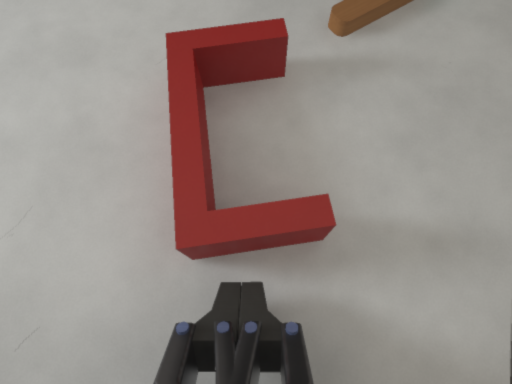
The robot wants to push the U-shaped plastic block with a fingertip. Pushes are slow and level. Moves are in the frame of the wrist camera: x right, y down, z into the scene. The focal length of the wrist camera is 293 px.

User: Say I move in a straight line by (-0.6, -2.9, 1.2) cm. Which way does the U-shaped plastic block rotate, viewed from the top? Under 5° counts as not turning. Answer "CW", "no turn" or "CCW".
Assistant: no turn

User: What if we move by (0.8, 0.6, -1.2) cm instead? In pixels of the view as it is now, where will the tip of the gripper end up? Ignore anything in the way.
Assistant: (259, 320)

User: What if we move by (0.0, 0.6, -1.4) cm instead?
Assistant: (240, 322)

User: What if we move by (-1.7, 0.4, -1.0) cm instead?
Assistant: (203, 314)
